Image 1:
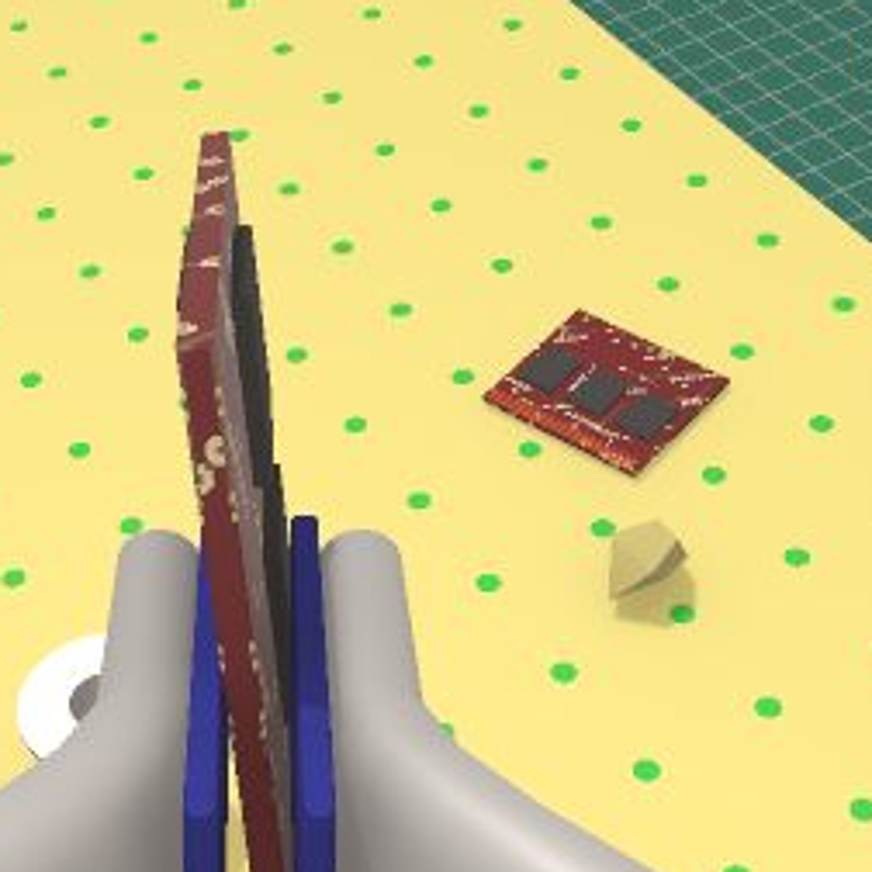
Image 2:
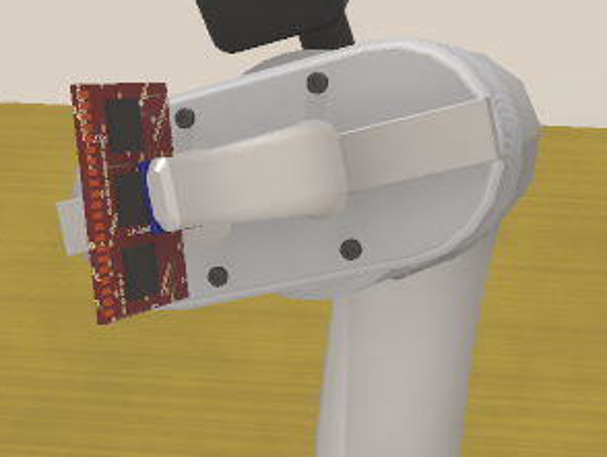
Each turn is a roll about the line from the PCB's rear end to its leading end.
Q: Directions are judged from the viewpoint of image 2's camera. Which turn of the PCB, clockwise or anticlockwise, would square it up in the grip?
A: Anticlockwise
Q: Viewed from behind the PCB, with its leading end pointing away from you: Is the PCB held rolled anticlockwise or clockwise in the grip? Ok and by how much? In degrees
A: 7 degrees anticlockwise
